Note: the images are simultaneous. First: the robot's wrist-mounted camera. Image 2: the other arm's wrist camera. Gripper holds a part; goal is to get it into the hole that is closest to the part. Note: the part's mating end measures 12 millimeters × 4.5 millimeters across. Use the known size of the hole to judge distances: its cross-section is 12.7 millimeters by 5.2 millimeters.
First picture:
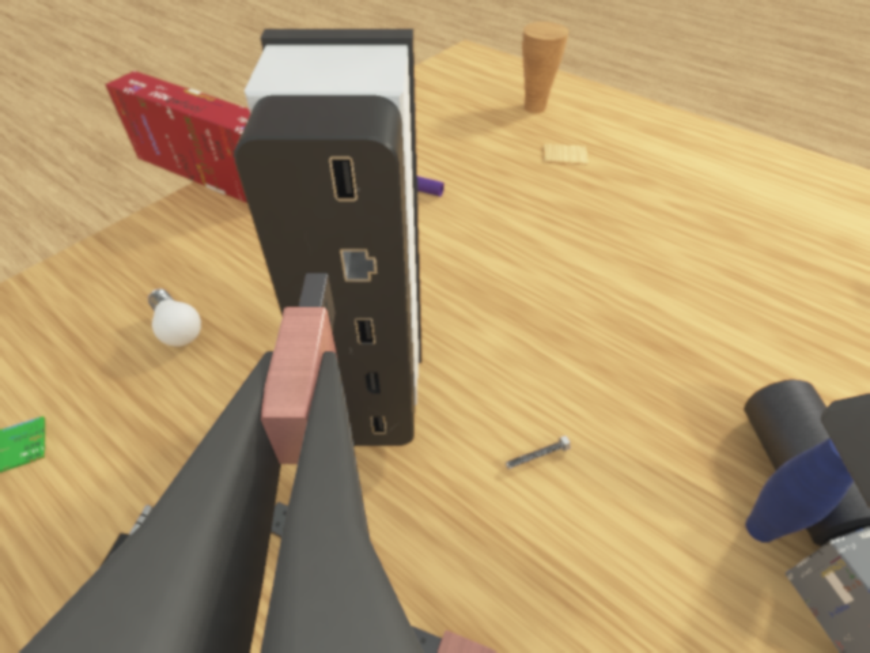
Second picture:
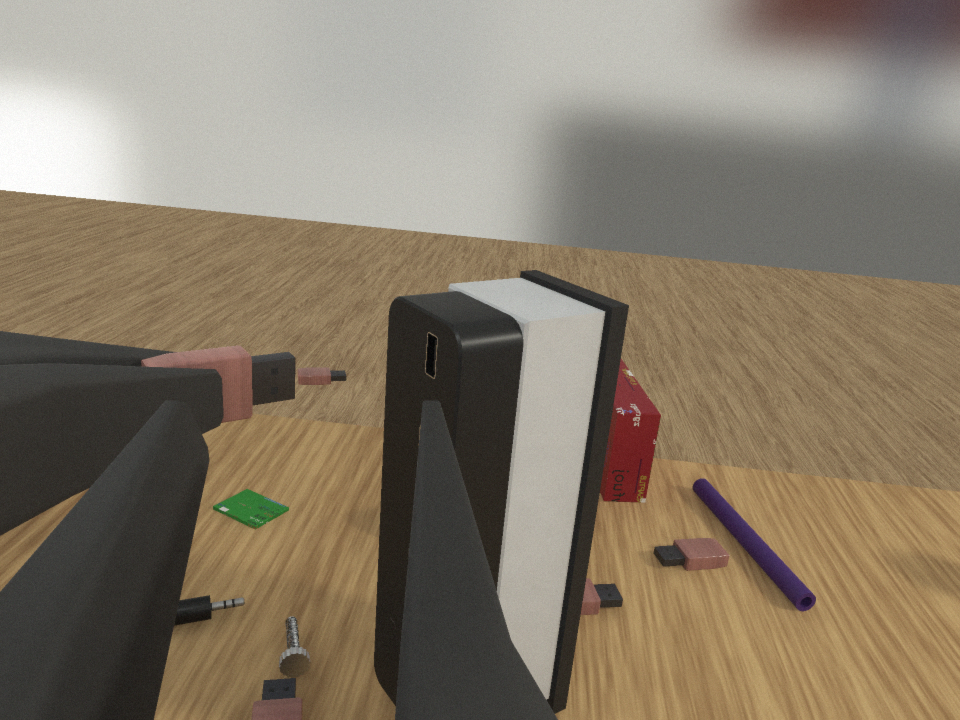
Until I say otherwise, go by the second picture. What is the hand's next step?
It's lined up and straight, so slide it straight in.
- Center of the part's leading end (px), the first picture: (321, 293)
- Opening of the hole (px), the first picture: (343, 179)
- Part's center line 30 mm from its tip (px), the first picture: (297, 412)
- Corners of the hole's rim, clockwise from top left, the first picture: (330, 158), (350, 158), (355, 199), (336, 199)
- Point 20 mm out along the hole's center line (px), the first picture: (334, 226)
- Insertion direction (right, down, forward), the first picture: [0.00, -0.75, 0.66]
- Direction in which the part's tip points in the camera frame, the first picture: [0.00, -0.74, 0.67]
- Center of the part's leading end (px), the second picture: (292, 375)
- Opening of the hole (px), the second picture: (431, 355)
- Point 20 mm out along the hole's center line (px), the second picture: (370, 364)
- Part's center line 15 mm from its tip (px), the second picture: (235, 383)
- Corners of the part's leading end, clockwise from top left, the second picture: (289, 351), (295, 356), (295, 399), (289, 393)
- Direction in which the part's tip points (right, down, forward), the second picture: [0.82, -0.13, 0.56]
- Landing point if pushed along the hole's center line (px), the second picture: (431, 355)
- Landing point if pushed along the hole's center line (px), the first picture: (343, 179)
